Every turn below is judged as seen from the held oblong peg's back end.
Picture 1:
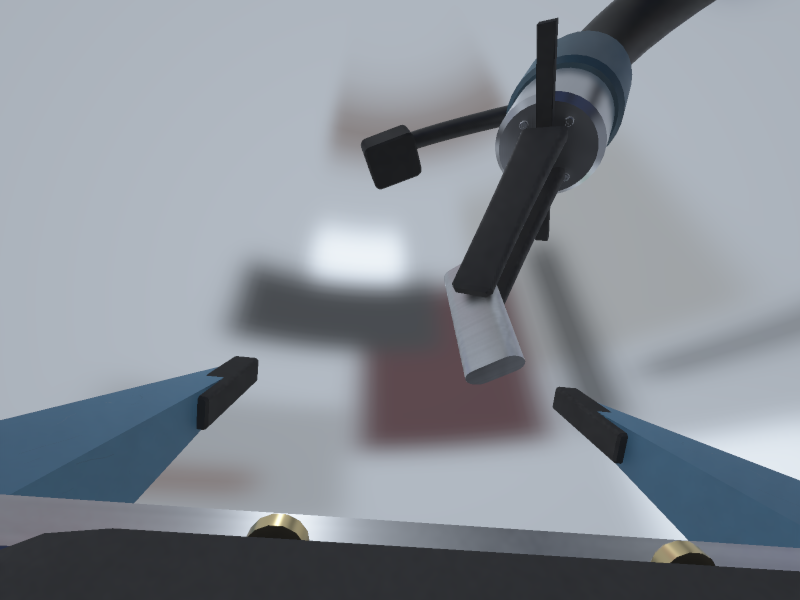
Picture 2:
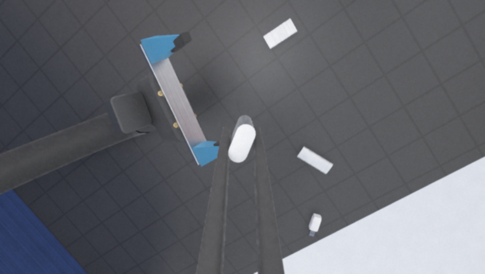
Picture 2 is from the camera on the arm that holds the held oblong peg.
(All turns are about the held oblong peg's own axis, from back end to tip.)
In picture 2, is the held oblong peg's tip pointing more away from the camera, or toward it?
away

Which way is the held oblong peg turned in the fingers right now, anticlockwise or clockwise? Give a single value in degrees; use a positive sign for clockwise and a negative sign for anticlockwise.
21
